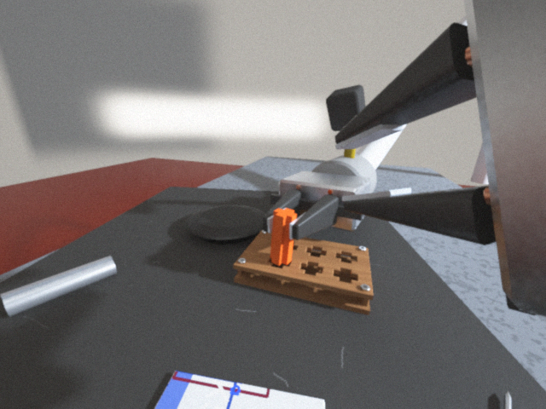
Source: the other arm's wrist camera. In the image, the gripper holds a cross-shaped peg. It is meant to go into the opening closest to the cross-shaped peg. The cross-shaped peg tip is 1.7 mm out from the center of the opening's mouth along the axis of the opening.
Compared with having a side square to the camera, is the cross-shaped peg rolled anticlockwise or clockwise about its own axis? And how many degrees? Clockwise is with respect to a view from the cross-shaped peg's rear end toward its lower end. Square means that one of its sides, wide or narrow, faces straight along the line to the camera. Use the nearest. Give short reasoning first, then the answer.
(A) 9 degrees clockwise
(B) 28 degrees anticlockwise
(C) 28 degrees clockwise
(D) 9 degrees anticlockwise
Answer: Across its lower end, its midline runs from [272, 255] to [289, 262]
Square to the camera, that would run from [270, 258] to [290, 260]
So it's rolled about 28° clockwise
So: C

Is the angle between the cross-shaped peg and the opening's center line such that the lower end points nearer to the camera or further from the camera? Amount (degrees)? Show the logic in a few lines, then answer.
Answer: If it were straight, the cross-shaped peg would be seen about 56° from end-on
It's seen about 55° from end-on
Its rear end leans 56 - 55 = 1° nearer to the camera, so its lower end points further from the camera
So: Further, 1 degree

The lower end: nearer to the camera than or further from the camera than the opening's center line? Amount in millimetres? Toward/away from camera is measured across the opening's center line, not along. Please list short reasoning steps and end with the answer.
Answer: Lower end at [280, 259], opening at [279, 261]
Gap along the axis ≈ 1.7 mm
Pushed straight in, it lands at [280, 260]
Its miss has a component of 0.3 px further from the camera
Scale that way ≈ 0.66 px/mm
Offset = 0.3 / 0.66 = 0.5 mm
So: Further, 0.5 mm

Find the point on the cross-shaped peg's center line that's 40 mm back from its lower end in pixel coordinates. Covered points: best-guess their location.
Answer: [284, 218]

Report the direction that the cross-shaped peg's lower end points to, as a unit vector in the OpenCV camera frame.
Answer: [-0.07, 0.92, 0.38]

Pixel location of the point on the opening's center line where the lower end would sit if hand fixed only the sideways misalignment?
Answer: [279, 259]
